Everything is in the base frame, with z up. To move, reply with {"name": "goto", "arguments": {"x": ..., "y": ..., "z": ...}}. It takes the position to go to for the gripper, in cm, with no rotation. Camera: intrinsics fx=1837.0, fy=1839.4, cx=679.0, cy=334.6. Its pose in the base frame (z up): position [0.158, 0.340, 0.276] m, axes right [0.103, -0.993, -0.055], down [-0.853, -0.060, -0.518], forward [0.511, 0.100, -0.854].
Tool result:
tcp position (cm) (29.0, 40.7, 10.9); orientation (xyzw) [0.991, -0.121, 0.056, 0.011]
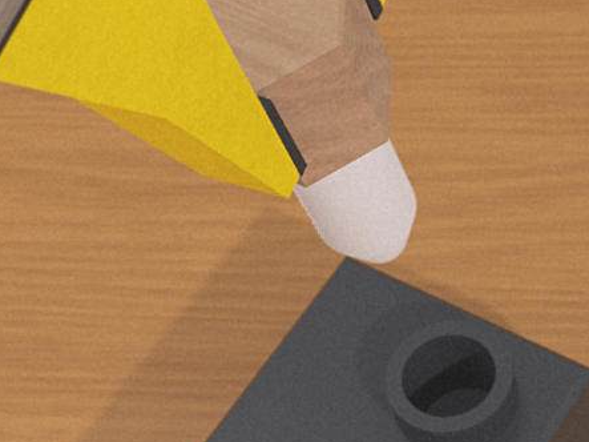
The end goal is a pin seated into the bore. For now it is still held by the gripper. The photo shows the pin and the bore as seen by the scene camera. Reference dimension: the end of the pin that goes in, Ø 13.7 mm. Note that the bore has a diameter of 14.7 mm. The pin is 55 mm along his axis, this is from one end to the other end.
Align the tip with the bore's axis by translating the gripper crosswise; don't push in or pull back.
{"name": "goto", "arguments": {"x": 29.0, "y": 40.4, "z": 10.9}}

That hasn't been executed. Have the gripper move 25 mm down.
{"name": "goto", "arguments": {"x": 29.0, "y": 40.7, "z": 8.4}}
